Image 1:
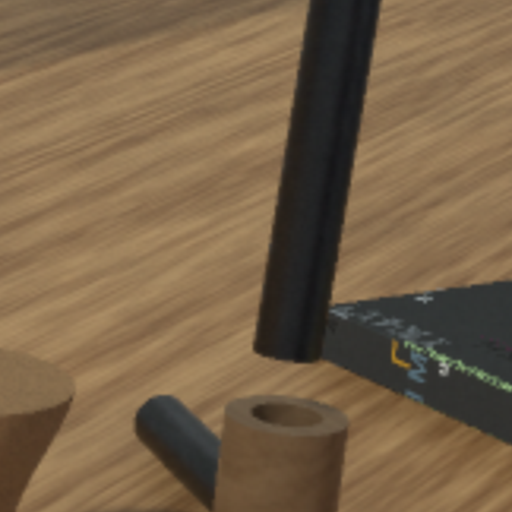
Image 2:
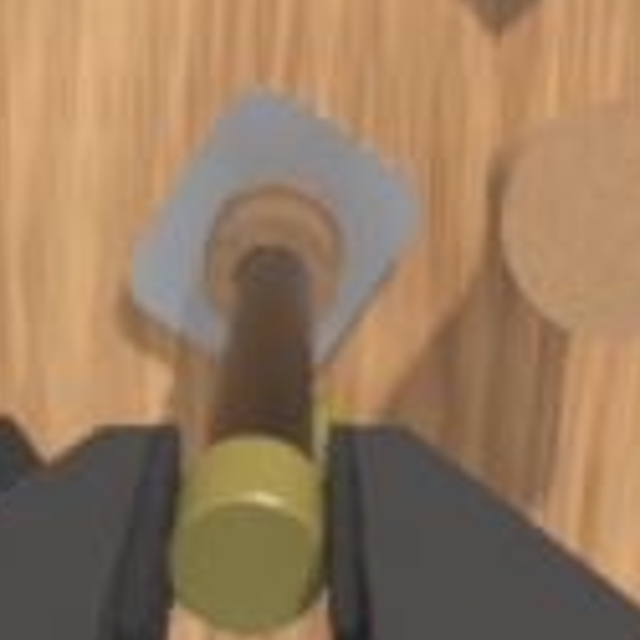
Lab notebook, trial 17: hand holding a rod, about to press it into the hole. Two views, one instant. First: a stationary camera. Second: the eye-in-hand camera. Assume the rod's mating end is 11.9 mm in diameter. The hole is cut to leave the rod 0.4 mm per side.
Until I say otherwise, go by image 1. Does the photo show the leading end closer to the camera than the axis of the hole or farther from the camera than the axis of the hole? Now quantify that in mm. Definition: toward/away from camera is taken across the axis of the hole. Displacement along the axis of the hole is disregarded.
closer, 1.8 mm

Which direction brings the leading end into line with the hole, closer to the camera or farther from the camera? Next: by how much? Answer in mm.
farther, 1.8 mm

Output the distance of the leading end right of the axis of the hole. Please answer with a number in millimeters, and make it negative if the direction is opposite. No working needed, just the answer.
-1.3

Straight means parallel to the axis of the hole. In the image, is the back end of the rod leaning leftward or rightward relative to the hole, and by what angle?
Rightward, 2.4°

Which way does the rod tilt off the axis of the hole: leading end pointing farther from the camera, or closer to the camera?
closer

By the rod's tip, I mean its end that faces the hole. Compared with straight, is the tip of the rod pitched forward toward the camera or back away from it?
The tip is pitched forward toward the camera.
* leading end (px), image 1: (286,354)
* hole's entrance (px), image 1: (286,415)
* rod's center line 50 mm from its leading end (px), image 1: (334,64)
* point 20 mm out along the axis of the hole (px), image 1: (300,304)
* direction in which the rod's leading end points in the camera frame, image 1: [-0.12, 0.94, 0.32]
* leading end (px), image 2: (273,283)
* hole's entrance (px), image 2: (271,282)
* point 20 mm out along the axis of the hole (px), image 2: (268,309)
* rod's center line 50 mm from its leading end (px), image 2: (261,412)
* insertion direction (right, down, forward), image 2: [0.00, -0.39, 0.92]
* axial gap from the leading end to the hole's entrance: 11.5 mm
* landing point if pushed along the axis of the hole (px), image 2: (275,269)
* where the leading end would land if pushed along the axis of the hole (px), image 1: (278,417)

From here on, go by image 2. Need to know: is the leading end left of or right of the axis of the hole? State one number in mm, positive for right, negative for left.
+0.6
